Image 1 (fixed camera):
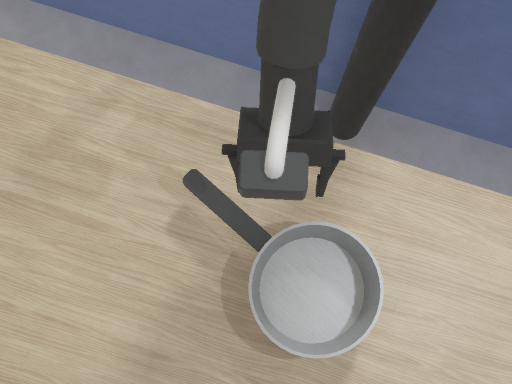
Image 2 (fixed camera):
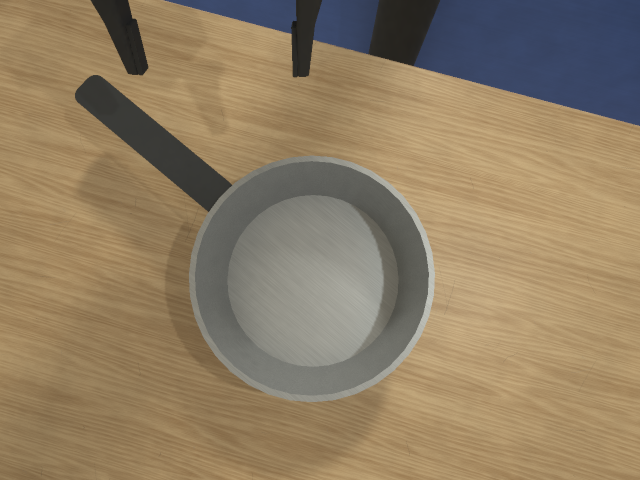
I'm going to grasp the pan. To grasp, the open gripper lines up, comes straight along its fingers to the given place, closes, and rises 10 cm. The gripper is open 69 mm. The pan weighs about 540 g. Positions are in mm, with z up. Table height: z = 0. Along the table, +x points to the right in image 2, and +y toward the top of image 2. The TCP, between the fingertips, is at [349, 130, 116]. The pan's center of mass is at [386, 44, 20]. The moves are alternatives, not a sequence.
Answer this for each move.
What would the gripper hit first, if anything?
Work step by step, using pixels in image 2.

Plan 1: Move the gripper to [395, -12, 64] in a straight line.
Path of the gripper's tip: [219, 73] to [316, 366]
Height above the table: 116 mm to 64 mm
Nothing is in the way.
Answer: Nothing

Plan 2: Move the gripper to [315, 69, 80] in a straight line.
Path of the gripper's tip: [219, 73] to [166, 214]
Height above the table: 116 mm to 80 mm
Nothing is in the way.
Answer: Nothing

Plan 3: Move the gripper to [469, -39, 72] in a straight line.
Path of the gripper's tip: [219, 73] to [460, 422]
Height above the table: 116 mm to 72 mm
Nothing is in the way.
Answer: Nothing
